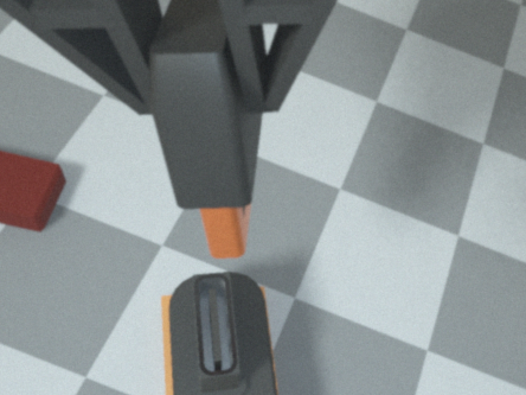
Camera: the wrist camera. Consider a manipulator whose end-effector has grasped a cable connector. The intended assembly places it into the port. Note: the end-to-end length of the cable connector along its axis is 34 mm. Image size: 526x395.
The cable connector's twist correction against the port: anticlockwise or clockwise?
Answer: The twist correction is anticlockwise.

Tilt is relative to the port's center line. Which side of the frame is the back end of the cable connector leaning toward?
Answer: Left

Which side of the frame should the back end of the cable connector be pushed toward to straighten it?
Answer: Right

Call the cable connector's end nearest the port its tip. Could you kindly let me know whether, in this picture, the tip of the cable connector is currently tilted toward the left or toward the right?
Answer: The tip is tilted toward the right.

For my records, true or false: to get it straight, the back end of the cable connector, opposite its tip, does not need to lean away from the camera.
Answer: True

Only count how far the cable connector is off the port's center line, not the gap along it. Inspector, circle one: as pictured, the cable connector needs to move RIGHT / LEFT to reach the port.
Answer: Left

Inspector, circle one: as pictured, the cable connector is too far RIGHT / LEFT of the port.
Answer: Right

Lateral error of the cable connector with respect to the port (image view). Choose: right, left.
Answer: Right

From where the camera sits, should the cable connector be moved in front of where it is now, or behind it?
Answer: in front

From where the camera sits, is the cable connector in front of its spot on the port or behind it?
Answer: behind
